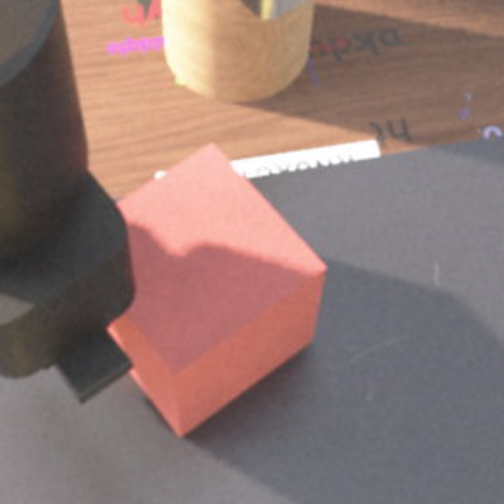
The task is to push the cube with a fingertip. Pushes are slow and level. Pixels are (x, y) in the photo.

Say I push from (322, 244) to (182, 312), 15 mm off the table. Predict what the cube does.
It slides along with almost no turn.
